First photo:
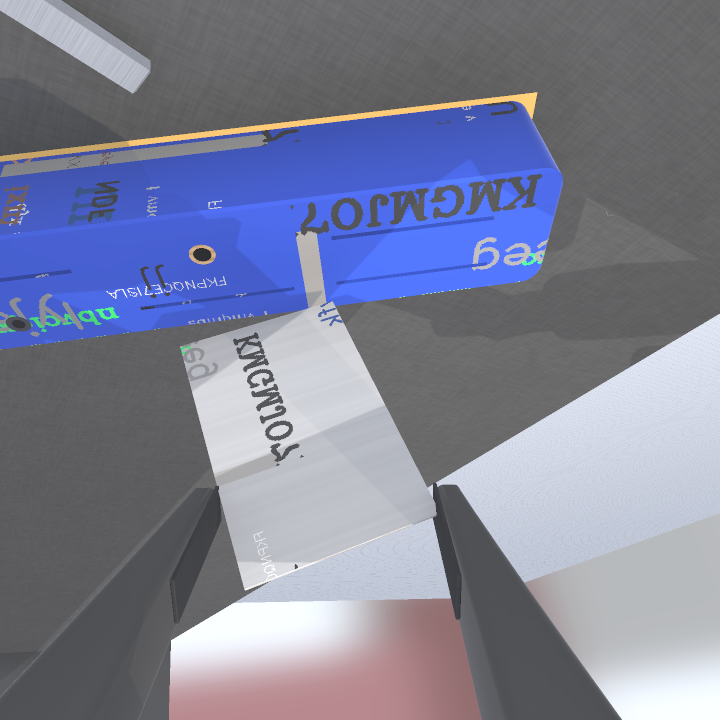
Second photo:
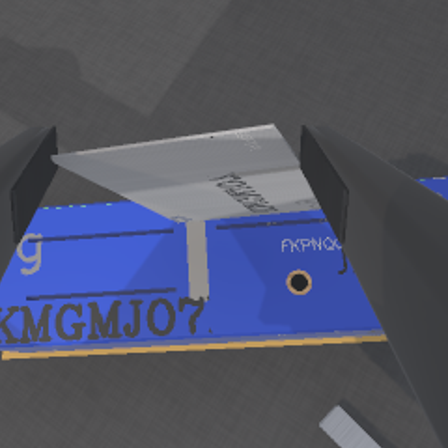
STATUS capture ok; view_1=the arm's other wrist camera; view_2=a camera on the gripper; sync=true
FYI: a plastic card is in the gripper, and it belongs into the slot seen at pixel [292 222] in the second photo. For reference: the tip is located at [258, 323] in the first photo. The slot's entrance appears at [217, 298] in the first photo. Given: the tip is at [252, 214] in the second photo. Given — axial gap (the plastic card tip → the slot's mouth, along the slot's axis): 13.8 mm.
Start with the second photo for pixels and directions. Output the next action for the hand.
Tilt the plastic card's back end 14 deg right, pivoting on its tip. Move the plastic card 14 mm right. Then guide it straight in.
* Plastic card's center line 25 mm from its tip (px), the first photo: [279, 377]
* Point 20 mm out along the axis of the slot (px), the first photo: [216, 341]
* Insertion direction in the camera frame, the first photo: [-0.13, -0.79, 0.60]
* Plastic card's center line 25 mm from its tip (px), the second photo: [231, 199]
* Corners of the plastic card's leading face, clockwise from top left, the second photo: [181, 220], [329, 205], [329, 208], [181, 222]
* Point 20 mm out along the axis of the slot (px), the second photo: [295, 208]
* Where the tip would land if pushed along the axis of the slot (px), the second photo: [252, 223]
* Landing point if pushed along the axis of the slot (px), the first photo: [257, 294]
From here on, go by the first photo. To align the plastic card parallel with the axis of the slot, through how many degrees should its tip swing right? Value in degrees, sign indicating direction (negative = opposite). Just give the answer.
13
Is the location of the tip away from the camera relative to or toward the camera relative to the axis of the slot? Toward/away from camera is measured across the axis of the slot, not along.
Toward
